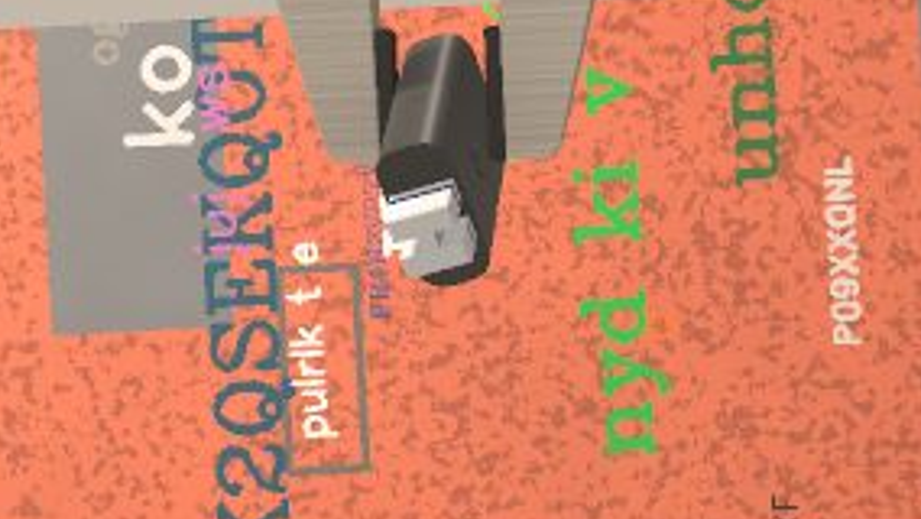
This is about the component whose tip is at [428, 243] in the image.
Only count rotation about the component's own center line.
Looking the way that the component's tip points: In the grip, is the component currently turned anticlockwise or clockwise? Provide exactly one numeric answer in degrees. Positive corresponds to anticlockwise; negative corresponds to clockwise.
-16
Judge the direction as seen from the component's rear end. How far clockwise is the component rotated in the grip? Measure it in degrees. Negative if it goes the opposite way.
16
